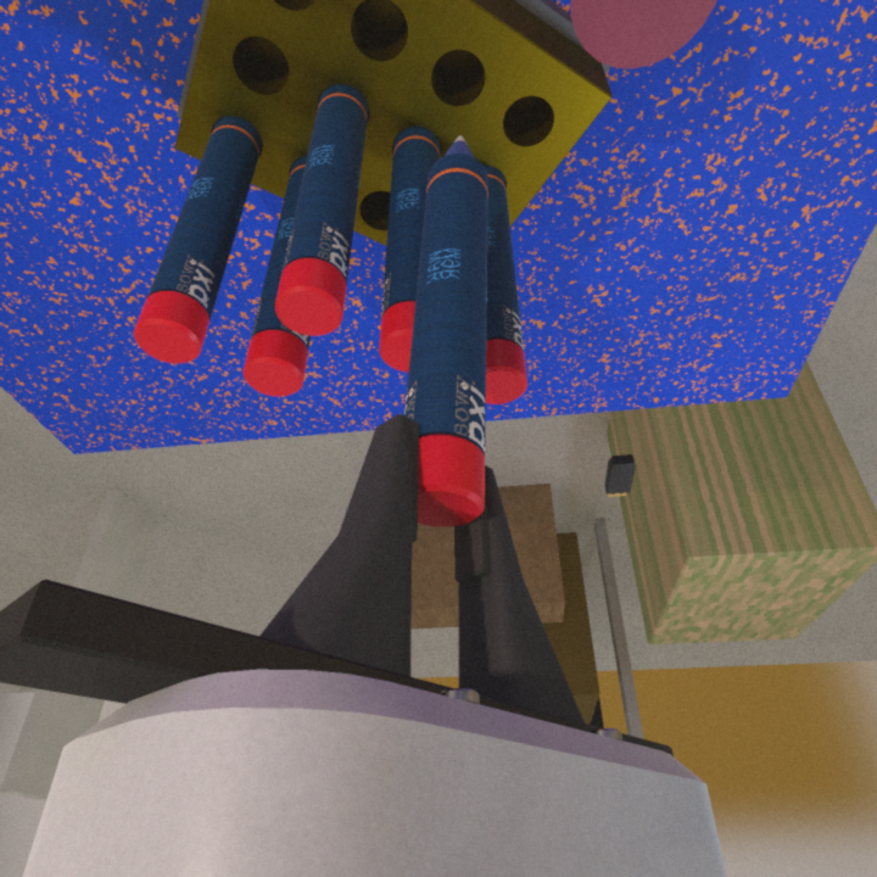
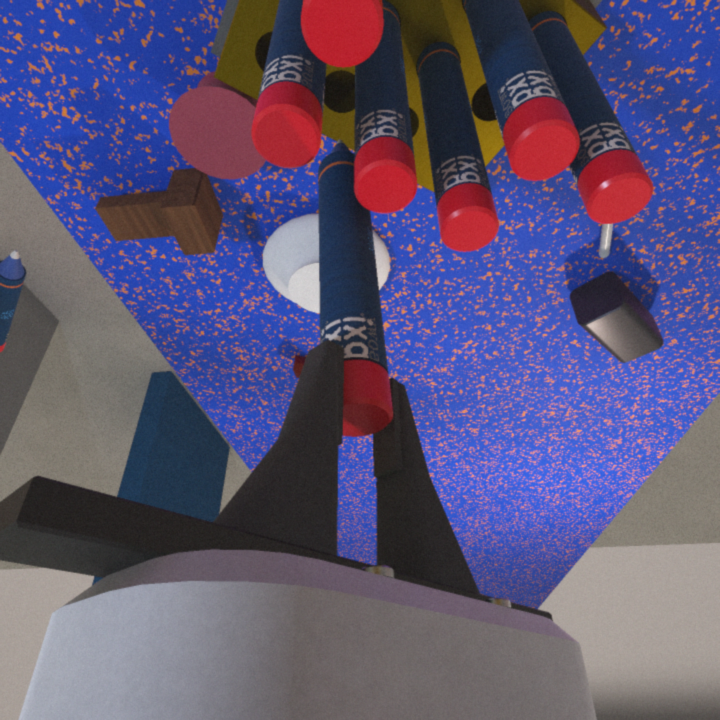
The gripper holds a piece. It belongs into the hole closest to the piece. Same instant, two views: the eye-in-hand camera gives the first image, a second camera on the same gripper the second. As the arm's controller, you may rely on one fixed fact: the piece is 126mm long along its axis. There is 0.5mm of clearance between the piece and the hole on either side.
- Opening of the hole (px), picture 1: (458, 78)
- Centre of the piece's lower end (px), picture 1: (460, 138)
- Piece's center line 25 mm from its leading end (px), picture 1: (457, 188)
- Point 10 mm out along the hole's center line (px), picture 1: (458, 93)
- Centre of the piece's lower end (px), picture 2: (340, 141)
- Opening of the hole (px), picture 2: (341, 92)
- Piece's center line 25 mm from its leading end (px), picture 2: (342, 178)
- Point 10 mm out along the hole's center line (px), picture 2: (341, 104)
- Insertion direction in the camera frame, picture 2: [0.00, -0.81, 0.58]
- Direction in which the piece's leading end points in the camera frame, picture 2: [-0.06, -0.79, 0.61]
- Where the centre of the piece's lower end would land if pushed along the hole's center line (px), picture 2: (341, 92)
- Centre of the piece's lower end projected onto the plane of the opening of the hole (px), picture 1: (457, 79)

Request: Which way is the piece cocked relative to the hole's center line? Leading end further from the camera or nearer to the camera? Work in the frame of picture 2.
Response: Further

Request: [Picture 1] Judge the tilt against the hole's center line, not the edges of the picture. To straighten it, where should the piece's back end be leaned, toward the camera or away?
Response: It should be leaned toward the camera.

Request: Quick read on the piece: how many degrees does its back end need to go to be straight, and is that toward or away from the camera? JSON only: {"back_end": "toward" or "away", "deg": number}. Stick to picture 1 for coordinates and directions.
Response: {"back_end": "toward", "deg": 2}
